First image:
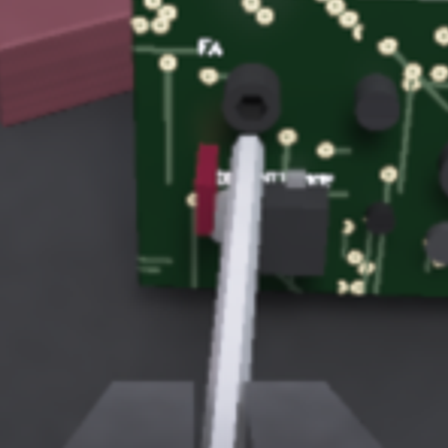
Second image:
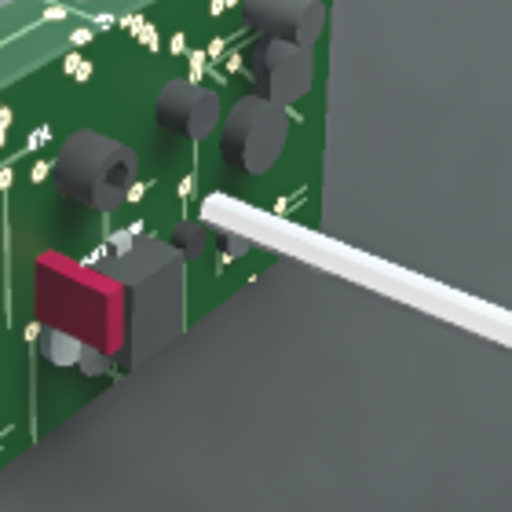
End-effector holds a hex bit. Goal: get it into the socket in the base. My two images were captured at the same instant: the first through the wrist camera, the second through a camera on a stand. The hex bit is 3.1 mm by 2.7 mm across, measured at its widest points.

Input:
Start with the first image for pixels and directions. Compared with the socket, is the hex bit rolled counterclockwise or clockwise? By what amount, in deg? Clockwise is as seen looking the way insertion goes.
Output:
Can't tell exactly from this view: somewhere between 20 degrees clockwise and 9 degrees counterclockwise. A closer look or another angle would help.
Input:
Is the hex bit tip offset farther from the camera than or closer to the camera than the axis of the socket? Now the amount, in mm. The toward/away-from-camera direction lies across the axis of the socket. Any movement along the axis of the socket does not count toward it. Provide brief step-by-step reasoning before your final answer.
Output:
The first image: tip at x=248, y=147, socket at x=251, y=108
The second image: tip at x=209, y=208, socket at x=115, y=179
Let g be the gap along the axis, d the offset away from the first image's camera, and s the offset to the right in the first image
s ≈ -0.1 mm
In the first image it looks 4.0 mm out along the axis: 0.49 g + 0.87 d = 4.0
In the second image it looks 8.6 mm out along the axis: 0.84 g + 0.34 d + 0.42 s = 8.6
Solving: g = 10.9 mm, d = -1.6 mm
Answer: closer, 1.6 mm
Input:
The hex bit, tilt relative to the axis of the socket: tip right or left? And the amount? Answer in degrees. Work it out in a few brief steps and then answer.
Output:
Tip at x=248, y=147
30 mm back along its center line: x=234, y=320
If it were straight, that would be at x=240, y=332
The difference has a component of 6.8 px left
At about 12.07 px/mm, that's 6.8 / 12.07 = 0.6 mm
Its tail end leans asin(0.6 / 30) = 1° that way, so its tip points right
Answer: right, 1 degree
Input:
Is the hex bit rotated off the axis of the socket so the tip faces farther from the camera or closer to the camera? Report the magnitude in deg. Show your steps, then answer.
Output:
If it were straight, the hex bit would be seen about 31° from end-on
It's seen about 29° from end-on
Its tail end leans 31 - 29 = 2° closer to the camera, so its tip points farther from the camera
Answer: farther, 2 degrees
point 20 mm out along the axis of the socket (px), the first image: x=247, y=207
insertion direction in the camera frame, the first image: [0.06, -0.58, 0.82]
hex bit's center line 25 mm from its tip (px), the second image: x=447, y=307
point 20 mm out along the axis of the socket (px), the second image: x=293, y=258
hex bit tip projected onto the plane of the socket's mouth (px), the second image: x=114, y=166
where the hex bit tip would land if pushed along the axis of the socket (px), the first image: x=250, y=96
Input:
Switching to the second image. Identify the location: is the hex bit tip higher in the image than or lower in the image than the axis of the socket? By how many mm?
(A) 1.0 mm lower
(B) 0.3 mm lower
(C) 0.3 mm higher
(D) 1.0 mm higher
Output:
D
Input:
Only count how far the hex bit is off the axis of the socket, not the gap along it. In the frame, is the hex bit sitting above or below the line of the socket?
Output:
Above
